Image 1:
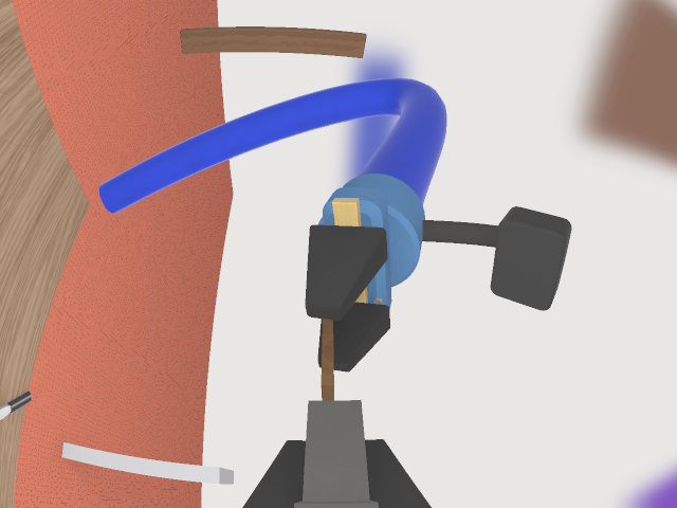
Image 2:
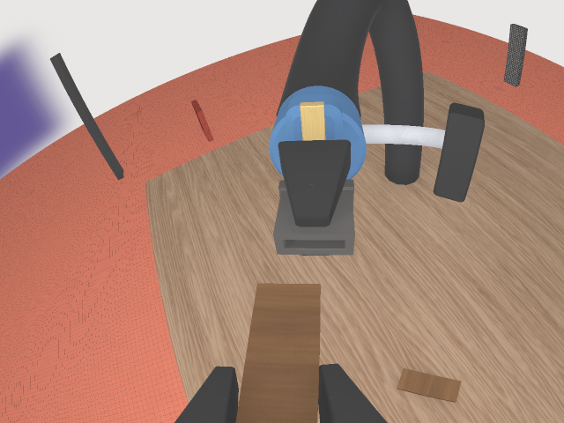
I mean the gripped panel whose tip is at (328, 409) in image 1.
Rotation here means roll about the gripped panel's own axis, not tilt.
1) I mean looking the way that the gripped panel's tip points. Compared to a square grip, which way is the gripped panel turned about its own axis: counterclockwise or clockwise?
counterclockwise
